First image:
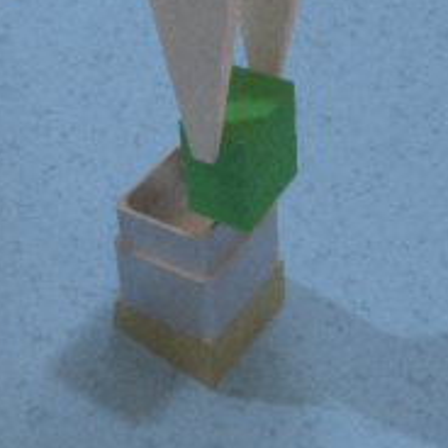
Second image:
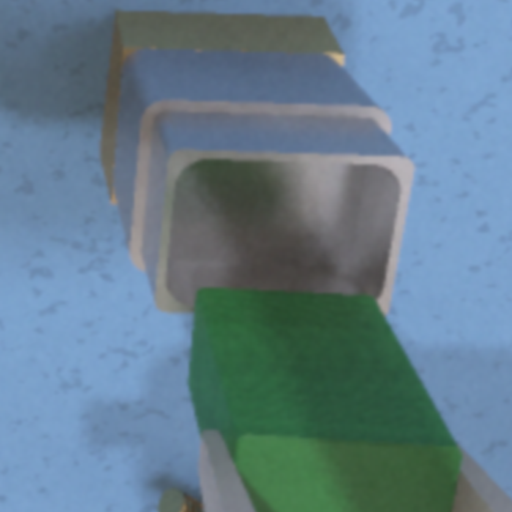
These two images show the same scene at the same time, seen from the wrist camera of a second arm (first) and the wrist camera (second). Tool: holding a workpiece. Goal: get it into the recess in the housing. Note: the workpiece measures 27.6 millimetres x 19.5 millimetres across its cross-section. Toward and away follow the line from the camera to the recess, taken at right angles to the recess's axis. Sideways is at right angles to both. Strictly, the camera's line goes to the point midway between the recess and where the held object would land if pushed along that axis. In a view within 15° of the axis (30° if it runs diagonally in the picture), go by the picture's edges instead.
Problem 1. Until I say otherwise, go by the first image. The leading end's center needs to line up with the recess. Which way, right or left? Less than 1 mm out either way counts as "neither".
left

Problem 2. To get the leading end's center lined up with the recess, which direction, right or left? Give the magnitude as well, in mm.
left, 13.8 mm

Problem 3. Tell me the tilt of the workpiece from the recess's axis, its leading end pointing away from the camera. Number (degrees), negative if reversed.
2.0

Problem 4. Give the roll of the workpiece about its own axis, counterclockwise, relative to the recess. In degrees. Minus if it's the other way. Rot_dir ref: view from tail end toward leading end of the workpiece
1.0

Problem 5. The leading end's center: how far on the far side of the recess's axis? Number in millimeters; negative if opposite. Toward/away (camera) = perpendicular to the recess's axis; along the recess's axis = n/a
-8.7

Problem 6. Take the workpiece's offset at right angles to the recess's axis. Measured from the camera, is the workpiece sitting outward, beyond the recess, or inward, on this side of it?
Inward

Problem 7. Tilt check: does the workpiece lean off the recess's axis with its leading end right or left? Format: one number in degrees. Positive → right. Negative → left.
1.4

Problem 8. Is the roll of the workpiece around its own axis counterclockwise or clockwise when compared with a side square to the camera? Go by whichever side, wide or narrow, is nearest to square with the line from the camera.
clockwise
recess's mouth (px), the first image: (192, 185)
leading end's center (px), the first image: (243, 191)
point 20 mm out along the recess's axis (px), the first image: (188, 130)
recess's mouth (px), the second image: (280, 237)
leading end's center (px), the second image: (279, 342)
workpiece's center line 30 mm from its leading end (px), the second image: (336, 493)
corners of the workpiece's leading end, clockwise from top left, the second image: (195, 285), (377, 294), (361, 398), (186, 388)
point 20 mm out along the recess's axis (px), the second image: (322, 316)
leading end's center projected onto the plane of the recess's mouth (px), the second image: (271, 324)
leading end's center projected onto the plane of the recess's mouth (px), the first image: (243, 203)
